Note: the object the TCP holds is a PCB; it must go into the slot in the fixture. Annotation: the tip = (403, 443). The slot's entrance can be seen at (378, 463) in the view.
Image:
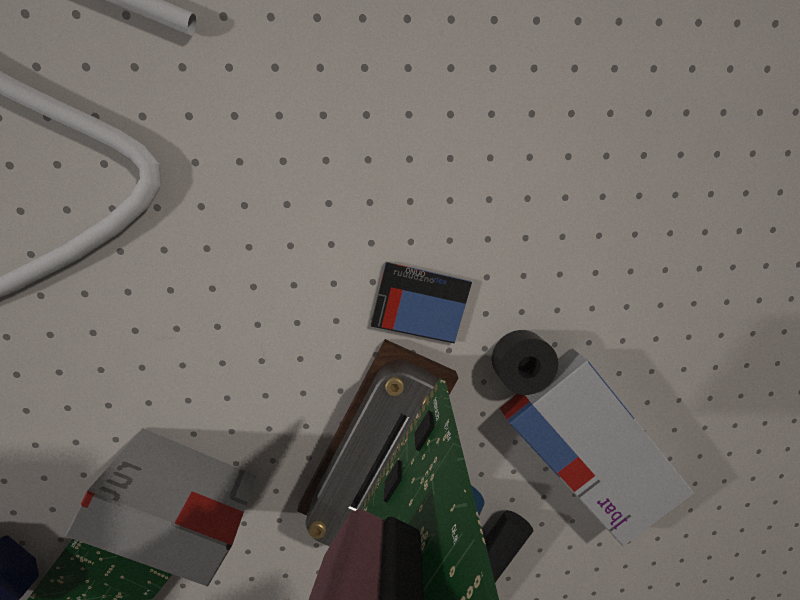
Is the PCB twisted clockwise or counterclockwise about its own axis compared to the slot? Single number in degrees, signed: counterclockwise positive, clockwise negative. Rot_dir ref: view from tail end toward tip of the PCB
-2.2
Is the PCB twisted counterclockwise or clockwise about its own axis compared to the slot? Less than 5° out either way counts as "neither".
neither
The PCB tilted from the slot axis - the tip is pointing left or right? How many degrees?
0.0°
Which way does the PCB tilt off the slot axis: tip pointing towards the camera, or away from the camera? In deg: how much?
0.0°
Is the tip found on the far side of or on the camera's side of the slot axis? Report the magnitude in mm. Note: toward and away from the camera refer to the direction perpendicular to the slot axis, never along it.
Camera's side, 29 mm
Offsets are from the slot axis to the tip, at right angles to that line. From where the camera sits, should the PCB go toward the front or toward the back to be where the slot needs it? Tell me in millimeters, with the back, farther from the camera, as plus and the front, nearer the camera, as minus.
+29 mm
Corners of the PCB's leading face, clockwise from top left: (439, 377), (445, 380), (369, 504), (363, 501)
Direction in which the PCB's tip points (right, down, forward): [0.00, -0.21, 0.98]
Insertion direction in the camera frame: [0.00, -0.21, 0.98]
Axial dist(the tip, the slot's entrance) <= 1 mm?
No
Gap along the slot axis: 37 mm
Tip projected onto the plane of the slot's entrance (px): (403, 385)
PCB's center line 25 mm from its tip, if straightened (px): (403, 508)
